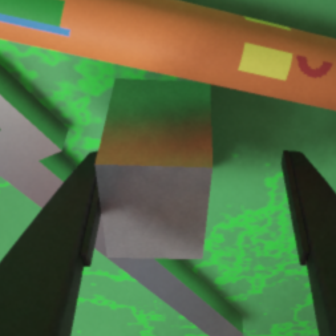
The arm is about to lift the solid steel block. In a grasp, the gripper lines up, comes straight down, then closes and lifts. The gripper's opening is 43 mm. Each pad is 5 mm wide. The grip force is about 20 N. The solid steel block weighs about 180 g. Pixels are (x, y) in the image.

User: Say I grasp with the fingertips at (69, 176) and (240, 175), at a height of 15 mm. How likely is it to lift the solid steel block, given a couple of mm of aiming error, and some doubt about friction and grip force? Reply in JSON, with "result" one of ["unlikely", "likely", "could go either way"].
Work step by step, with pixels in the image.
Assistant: Way in: clear.
The fingers overlap it by 13 mm from their tips.
Width at the pads: 23 mm
Once gripped, the pads press on it head-on.
Weight: about 180 g
Center of mass: (159, 169), 2 mm horizontally from the middle of where it's gripped
The pads can hold that.
Answer: {"result": "likely"}
